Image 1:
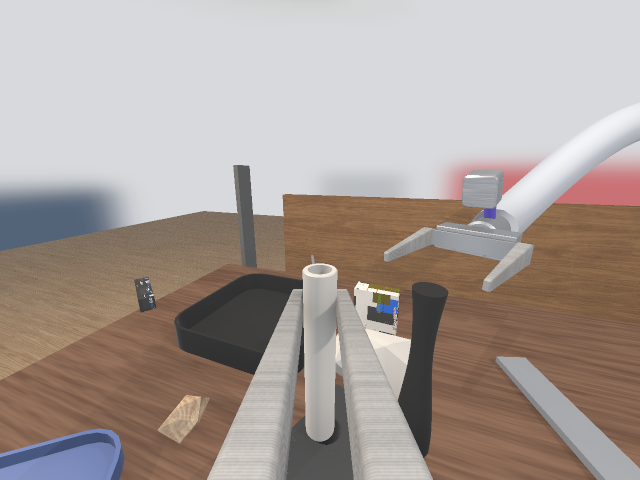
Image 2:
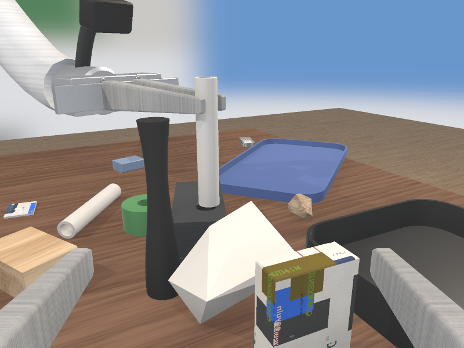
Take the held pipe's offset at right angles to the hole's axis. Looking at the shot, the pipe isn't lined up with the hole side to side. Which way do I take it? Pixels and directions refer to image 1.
Right

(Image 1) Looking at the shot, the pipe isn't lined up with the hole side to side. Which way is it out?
Left
